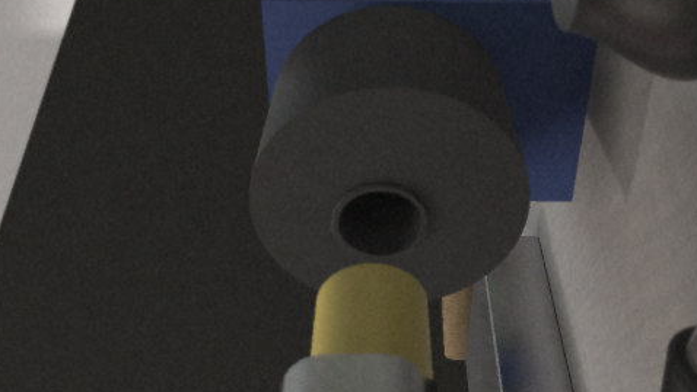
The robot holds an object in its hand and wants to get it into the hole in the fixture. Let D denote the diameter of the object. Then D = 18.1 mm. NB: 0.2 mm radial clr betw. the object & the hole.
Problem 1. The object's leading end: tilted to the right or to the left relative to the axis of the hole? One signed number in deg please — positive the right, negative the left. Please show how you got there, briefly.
Leading end at (372, 298)
10 mm back along its center line: (371, 351)
If it were straight, that would be at (370, 351)
The difference has a component of 0.3 px to the right
At about 6.59 px/mm, that's 0.3 / 6.59 = 0.0 mm
Its back end leans asin(0.0 / 10) = 0° that way
Answer: 0
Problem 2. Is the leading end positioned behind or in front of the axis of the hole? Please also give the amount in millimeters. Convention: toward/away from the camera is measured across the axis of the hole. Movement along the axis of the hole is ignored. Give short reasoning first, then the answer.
Leading end at (372, 298), hole at (380, 224)
Gap along the axis ≈ 32.5 mm
Pushed straight in, it lands at (374, 170)
Its miss has a component of 54.2 px toward the viewer
Scale that way ≈ 3.67 px/mm
Offset = 54.2 / 3.67 = 14.8 mm
Answer: 14.8 mm in front
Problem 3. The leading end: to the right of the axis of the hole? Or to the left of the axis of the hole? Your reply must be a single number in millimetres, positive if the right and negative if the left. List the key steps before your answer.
Leading end at (372, 298), hole at (380, 224)
Gap along the axis ≈ 32.5 mm
Pushed straight in, it lands at (374, 170)
Its miss has a component of 6.2 px to the left
Scale that way ≈ 4.73 px/mm
Offset = 6.2 / 4.73 = 1.3 mm
Answer: -1.3
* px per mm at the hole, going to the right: 4.6
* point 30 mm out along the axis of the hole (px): (379, 345)
